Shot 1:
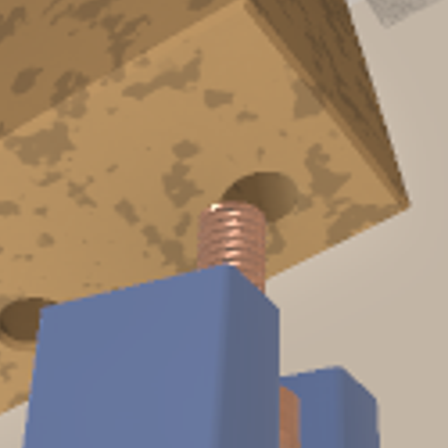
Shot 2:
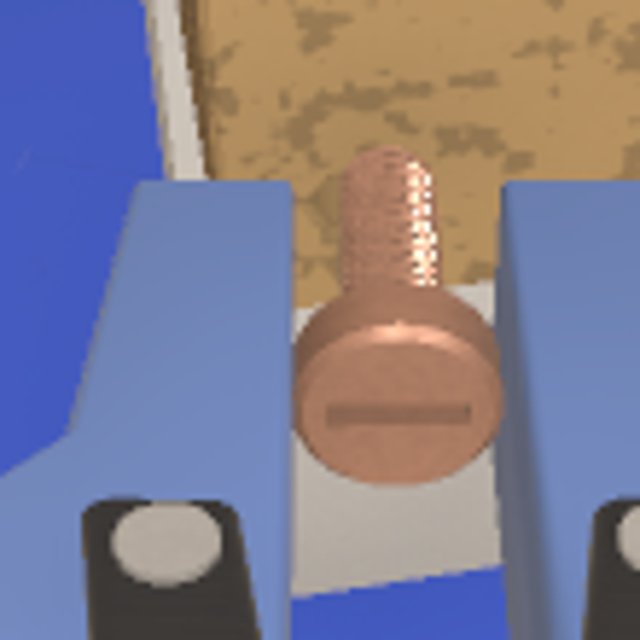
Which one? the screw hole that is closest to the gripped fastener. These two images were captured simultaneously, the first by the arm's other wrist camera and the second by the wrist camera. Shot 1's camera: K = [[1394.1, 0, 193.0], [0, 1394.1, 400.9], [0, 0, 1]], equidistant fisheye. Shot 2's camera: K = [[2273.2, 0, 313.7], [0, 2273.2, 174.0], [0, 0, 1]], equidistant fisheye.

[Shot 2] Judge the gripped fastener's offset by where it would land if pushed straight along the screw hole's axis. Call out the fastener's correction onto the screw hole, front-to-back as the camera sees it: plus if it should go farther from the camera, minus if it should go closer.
+2.5 mm
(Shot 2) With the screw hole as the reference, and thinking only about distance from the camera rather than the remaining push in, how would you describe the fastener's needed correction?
Further from the camera
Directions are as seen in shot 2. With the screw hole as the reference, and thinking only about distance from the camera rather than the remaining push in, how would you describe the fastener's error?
Closer to the camera than the target
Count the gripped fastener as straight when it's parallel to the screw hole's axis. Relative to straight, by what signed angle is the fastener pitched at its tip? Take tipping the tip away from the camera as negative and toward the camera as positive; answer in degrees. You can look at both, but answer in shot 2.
-15°
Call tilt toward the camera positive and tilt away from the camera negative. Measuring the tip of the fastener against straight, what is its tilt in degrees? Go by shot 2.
-15°
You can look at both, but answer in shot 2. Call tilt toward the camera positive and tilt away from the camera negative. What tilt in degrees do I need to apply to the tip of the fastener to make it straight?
+15°
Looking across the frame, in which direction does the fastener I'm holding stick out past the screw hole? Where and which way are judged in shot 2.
To the right.
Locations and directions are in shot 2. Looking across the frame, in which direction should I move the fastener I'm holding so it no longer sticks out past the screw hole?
To the left.
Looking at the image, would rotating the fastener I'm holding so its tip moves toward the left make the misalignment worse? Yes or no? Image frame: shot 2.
No
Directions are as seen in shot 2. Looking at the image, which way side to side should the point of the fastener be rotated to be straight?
Left
